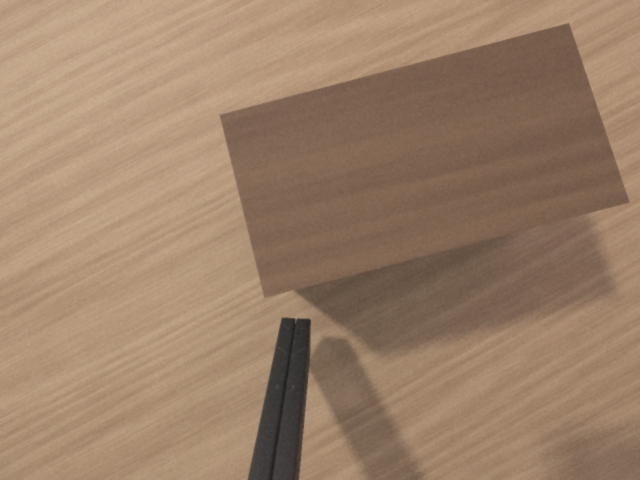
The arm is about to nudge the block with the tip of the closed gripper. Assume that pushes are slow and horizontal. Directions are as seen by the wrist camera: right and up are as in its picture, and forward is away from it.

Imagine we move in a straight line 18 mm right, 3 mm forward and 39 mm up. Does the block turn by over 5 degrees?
Yes.

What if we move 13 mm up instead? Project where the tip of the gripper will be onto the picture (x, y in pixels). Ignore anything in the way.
(296, 299)
